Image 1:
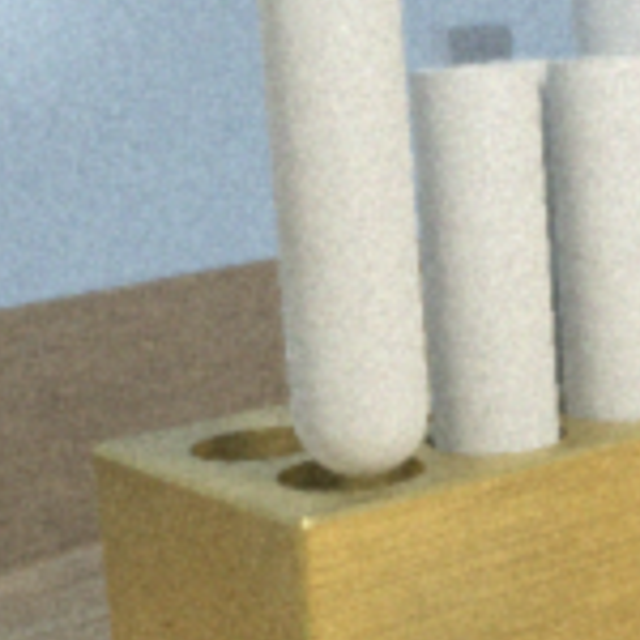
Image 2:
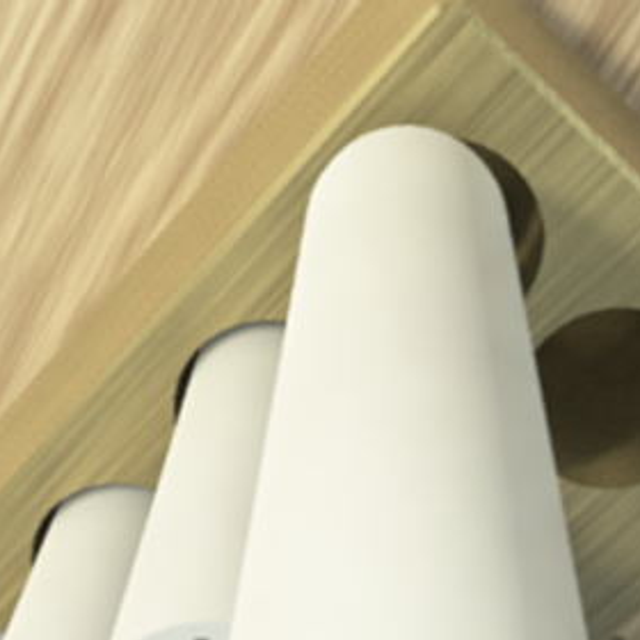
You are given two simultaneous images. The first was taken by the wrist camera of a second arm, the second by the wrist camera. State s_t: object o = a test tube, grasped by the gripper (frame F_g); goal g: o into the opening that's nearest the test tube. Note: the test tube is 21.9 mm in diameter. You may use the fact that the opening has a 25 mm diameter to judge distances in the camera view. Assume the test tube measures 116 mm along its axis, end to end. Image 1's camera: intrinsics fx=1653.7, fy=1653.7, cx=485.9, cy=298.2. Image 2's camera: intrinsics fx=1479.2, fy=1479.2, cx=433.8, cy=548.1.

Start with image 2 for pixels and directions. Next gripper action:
Move the test tube 3.6 mm right and 5.6 mm to the far side. Then push it straight in.
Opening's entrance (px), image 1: (351, 471)
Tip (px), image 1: (365, 473)
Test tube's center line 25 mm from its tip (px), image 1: (353, 320)
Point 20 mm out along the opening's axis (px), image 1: (341, 352)
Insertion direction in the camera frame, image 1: [0.06, 0.99, 0.15]
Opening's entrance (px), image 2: (439, 242)
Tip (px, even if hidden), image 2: (407, 200)
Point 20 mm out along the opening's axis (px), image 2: (443, 304)
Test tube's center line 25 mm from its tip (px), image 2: (407, 275)
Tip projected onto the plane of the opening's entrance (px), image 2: (407, 197)
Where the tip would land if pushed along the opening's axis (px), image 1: (365, 480)
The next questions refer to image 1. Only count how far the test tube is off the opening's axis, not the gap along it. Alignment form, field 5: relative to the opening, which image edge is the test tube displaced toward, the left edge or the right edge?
Right edge
